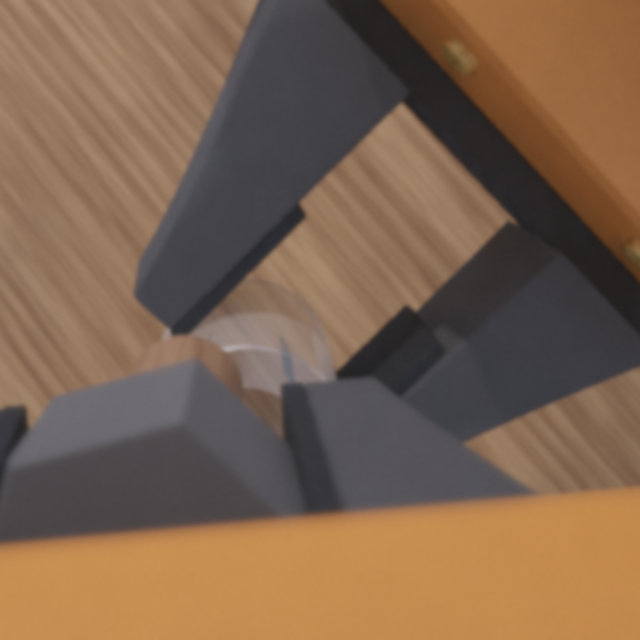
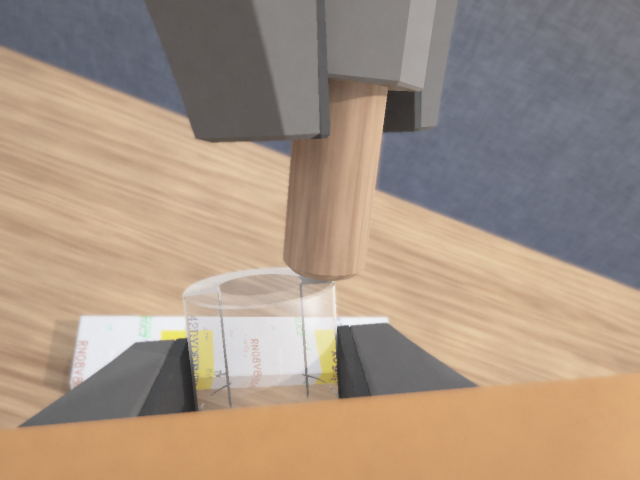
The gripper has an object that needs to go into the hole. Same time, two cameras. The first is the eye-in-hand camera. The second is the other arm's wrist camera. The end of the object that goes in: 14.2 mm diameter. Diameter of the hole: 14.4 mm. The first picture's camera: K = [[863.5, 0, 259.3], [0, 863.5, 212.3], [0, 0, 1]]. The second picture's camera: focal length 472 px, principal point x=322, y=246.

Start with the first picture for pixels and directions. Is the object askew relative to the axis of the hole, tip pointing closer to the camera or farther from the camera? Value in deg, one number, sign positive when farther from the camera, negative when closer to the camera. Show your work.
If it were straight, the object would be seen about 28° from end-on
It's seen about 18° from end-on
Its back end leans 28 - 18 = 10° closer to the camera, so its tip points farther from the camera
So: 10

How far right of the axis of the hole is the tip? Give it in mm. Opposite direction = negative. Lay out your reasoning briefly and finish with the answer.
Tip at x=186, y=388, hole at x=246, y=438
Gap along the axis ≈ 1.9 mm
Pushed straight in, it lands at x=187, y=381
Its miss has a component of 61.8 px left
Scale that way ≈ 7.89 px/mm
Offset = 61.8 / 7.89 = 7.8 mm
So: -7.8

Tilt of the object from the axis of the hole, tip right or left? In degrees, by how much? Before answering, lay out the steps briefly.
Tip at x=186, y=388
30 mm back along its center line: x=161, y=491
If it were straight, that would be at x=168, y=548
The difference has a component of 8.3 px left
At about 11.23 px/mm, that's 8.3 / 11.23 = 0.7 mm
Its back end leans asin(0.7 / 30) = 1° that way, so its tip points right
So: right, 1 deg

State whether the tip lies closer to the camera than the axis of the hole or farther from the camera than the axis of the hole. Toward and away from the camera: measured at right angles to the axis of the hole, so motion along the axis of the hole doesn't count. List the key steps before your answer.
The first picture: tip at x=186, y=388, hole at x=246, y=438
The second picture: tip at x=323, y=269, hole at x=259, y=283
Let g be the gap along the axis, d the offset away from the first picture's camera, and s the offset to the right in the first picture
s ≈ -7.8 mm
In the first picture it looks -6.1 mm out along the axis: 0.52 g + 0.85 d + 0.06 s = -6.1
In the second picture it looks 1.5 mm out along the axis: 0.97 g + 0.19 d - 0.15 s = 1.5
Solving: g = 1.9 mm, d = -7.8 mm
So: closer

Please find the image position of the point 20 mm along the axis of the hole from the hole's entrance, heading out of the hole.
x=249, y=539

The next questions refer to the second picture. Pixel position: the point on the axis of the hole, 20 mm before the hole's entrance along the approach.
x=250, y=166

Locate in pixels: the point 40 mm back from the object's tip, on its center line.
x=349, y=16

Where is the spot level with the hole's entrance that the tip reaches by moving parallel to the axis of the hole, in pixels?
x=323, y=279

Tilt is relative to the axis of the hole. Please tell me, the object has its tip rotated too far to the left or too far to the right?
Too far to the left.

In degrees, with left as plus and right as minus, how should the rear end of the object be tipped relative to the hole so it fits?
+8°
